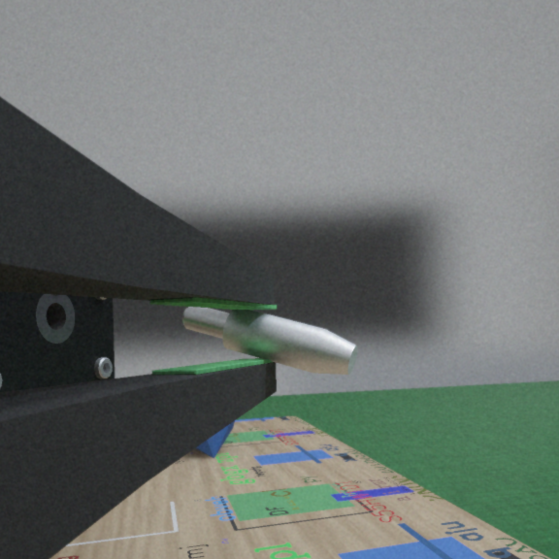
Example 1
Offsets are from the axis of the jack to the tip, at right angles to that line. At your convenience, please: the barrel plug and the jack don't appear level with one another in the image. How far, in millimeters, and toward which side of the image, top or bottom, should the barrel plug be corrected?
Toward the top, 1.0 mm
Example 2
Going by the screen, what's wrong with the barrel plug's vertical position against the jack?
It's low
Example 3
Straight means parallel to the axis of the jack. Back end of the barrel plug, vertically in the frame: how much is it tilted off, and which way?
16°, down
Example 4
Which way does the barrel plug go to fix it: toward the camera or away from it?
Toward the camera, 2.2 mm.
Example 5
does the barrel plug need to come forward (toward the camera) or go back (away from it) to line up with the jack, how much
forward, 2.2 mm
